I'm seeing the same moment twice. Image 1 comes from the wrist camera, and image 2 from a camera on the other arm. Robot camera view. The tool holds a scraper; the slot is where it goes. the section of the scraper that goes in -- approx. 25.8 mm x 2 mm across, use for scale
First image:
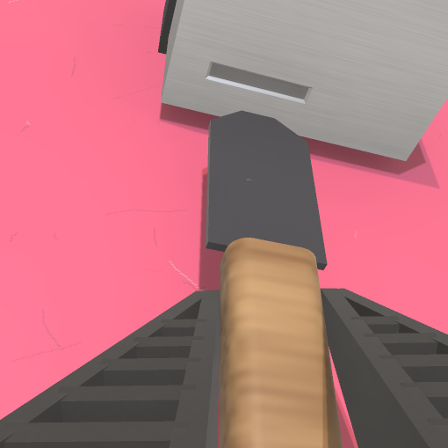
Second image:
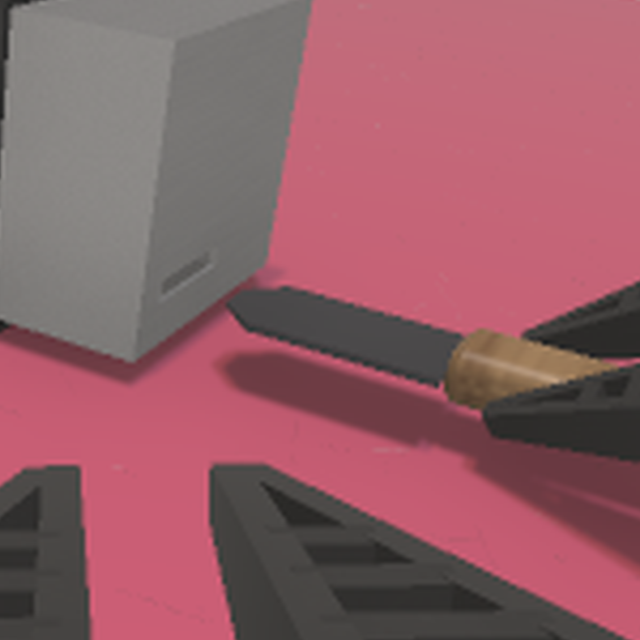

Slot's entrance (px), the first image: (259, 83)
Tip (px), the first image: (257, 115)
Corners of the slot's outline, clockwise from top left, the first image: (212, 64), (309, 89), (304, 101), (208, 76)
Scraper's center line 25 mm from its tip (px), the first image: (261, 178)
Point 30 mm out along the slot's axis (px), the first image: (264, 152)
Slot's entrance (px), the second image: (189, 273)
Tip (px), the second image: (234, 297)
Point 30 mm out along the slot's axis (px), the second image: (316, 309)
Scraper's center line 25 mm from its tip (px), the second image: (341, 329)
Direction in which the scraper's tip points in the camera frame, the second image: [-0.85, -0.30, 0.43]
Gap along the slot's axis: 1.14 cm
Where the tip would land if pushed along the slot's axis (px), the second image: (188, 284)
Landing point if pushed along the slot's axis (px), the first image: (255, 91)
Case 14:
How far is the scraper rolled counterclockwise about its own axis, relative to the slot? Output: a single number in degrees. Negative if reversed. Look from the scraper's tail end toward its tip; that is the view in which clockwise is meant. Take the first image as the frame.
0
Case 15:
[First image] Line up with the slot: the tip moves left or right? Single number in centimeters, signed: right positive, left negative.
0.11
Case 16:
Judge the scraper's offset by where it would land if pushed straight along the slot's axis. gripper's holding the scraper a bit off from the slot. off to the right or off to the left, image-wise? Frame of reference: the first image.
to the left
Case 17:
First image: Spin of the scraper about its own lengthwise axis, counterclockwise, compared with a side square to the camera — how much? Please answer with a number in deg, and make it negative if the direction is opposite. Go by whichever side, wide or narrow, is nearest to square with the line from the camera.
-21
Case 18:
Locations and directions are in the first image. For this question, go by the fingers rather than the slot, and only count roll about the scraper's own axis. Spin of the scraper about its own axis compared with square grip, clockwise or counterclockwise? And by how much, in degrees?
17 degrees clockwise
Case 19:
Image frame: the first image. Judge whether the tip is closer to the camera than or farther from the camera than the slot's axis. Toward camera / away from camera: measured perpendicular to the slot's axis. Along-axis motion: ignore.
Farther
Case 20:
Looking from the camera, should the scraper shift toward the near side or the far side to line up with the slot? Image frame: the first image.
Near side
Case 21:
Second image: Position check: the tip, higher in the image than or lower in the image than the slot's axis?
Lower
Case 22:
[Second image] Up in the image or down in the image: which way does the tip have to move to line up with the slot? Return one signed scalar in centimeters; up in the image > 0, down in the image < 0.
0.25
